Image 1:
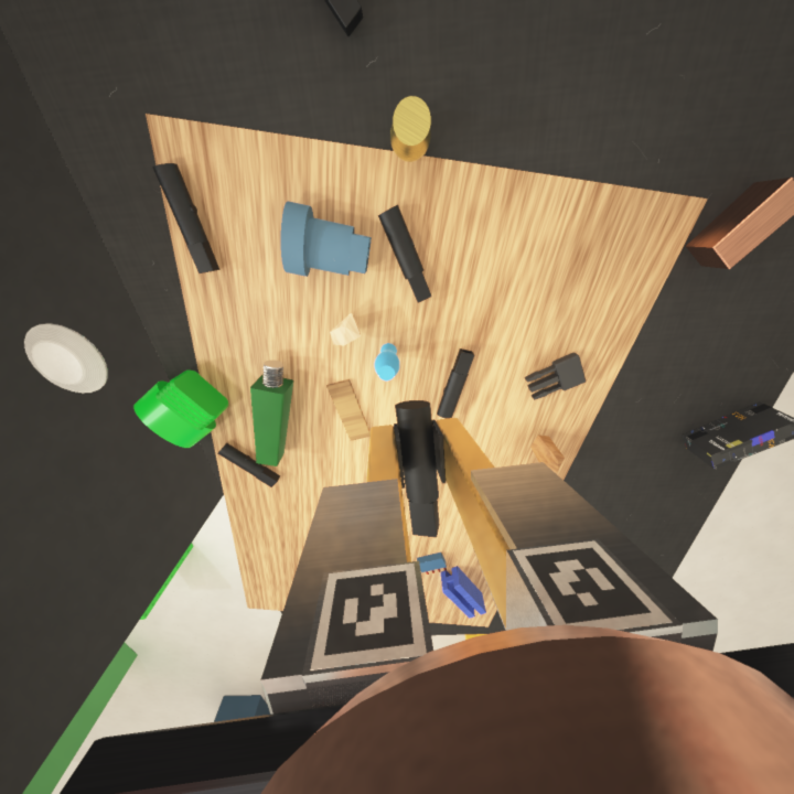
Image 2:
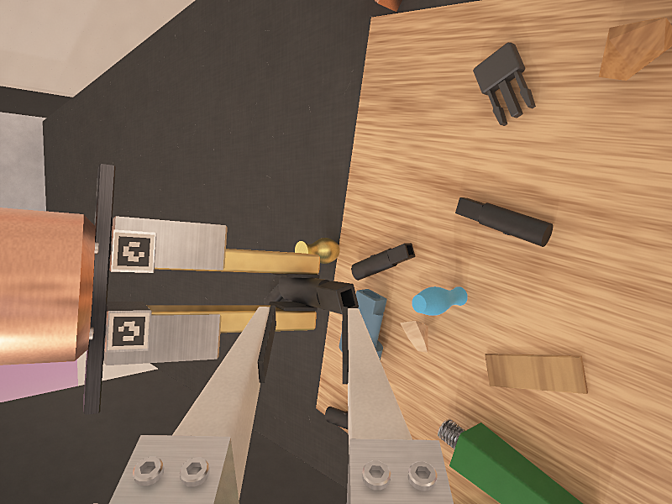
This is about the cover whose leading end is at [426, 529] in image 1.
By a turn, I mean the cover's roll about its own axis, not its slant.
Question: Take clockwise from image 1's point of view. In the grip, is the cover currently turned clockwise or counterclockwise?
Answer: Clockwise
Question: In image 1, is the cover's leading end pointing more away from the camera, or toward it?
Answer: Away
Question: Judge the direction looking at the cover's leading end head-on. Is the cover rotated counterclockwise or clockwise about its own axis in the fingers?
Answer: Counterclockwise
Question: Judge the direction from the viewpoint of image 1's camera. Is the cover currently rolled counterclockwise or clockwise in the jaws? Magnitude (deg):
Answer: Clockwise, 19°
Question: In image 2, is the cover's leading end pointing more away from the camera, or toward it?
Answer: Toward
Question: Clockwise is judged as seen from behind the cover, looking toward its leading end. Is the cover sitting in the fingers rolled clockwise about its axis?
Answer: Yes
